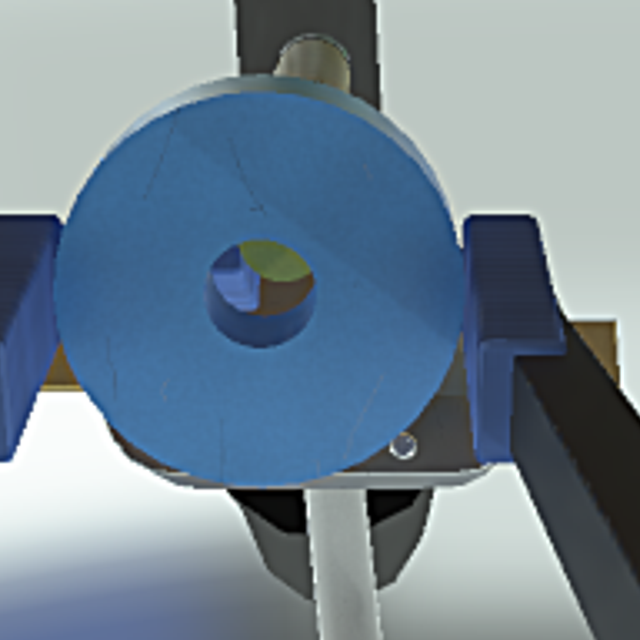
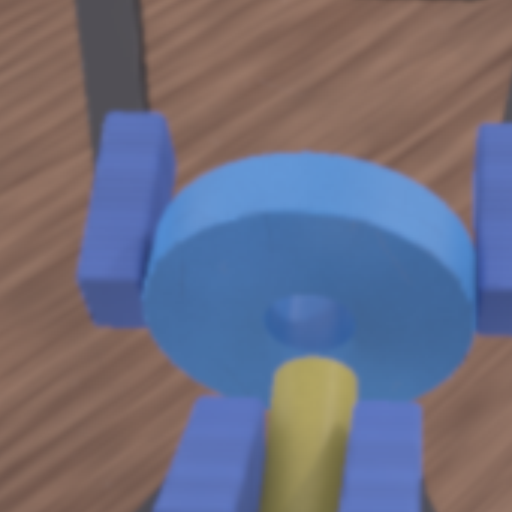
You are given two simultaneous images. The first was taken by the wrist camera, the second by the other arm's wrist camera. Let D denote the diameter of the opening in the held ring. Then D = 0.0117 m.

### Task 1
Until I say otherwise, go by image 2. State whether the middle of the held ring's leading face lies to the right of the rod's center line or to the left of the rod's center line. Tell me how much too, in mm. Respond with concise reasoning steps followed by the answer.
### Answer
Leading end at [309, 323], rod at [315, 382]
Gap along the axis ≈ 9.0 mm
Pushed straight on, it lands at [304, 380]
Its miss has a component of 11.8 px left
Scale that way ≈ 8.14 px/mm
Offset = 11.8 / 8.14 = 1.4 mm
=> left, 1.4 mm
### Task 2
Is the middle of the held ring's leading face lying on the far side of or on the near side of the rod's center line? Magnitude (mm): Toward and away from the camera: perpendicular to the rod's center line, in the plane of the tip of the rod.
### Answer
near side, 0.1 mm
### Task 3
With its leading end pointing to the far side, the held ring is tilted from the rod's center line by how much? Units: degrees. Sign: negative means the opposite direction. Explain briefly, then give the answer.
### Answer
Leading end at [309, 323]
10 mm back along its center line: [317, 264]
If it were straight, that would be at [316, 264]
The difference has a component of 0.2 px to the near side
At about 4.87 px/mm, that's 0.2 / 4.87 = 0.0 mm
Its rear end leans asin(0.0 / 10) = 0° that way
=> 0
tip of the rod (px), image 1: [282, 238]
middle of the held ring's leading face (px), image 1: [264, 264]
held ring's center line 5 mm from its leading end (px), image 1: [262, 279]
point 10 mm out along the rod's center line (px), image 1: [277, 266]
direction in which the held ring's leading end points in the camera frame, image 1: [-0.03, -0.18, 0.98]
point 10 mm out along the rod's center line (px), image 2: [321, 318]
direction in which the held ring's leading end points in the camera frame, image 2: [-0.01, 0.74, -0.68]
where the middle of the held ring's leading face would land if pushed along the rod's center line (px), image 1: [270, 240]
